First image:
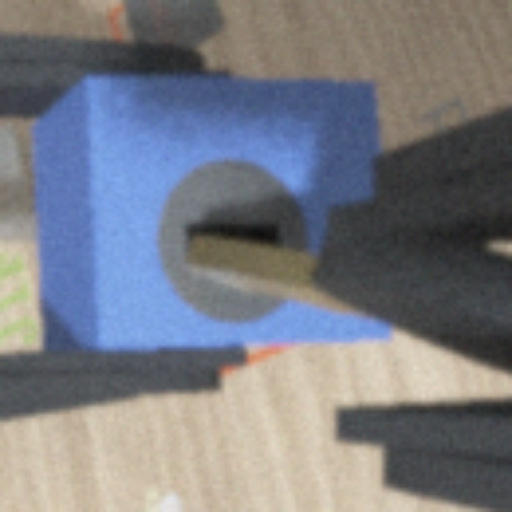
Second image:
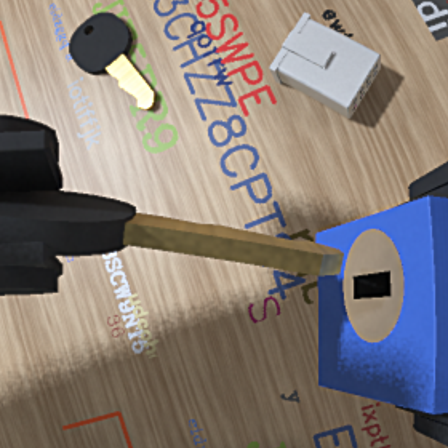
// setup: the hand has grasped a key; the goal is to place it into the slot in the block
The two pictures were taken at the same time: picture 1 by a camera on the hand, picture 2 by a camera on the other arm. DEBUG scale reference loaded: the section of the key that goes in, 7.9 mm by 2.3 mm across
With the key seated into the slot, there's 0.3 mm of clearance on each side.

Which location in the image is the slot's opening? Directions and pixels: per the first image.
(233, 240)
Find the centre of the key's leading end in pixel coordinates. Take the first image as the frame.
(210, 263)
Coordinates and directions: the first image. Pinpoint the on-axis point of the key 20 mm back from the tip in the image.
(366, 293)
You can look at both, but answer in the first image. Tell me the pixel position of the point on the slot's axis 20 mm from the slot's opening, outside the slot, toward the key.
(328, 215)
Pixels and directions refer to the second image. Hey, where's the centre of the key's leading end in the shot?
(339, 261)
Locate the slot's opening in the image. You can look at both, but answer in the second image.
(371, 285)
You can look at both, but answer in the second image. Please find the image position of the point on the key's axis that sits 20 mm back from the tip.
(158, 231)
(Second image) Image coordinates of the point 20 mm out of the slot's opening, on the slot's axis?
(217, 284)
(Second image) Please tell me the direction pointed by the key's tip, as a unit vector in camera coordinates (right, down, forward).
[0.98, 0.15, -0.09]
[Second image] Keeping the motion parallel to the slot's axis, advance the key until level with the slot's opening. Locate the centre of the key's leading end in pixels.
(392, 263)
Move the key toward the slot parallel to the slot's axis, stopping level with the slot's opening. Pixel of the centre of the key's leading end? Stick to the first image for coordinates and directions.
(182, 269)
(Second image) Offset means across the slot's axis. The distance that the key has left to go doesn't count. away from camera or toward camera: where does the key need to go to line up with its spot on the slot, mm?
away from camera, 4.5 mm
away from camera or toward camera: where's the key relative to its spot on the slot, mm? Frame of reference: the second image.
toward camera, 4.5 mm
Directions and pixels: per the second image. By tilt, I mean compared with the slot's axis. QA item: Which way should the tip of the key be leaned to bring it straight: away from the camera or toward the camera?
The tip should be leaned 13° away from the camera.
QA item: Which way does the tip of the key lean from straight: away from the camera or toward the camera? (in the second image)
The tip leans 13° toward the camera.
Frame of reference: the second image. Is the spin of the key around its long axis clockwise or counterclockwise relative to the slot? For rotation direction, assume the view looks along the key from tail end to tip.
Clockwise
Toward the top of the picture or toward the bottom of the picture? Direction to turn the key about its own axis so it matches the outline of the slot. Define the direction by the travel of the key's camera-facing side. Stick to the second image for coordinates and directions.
Up
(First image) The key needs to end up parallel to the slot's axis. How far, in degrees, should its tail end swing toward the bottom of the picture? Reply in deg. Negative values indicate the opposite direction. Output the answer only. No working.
-12
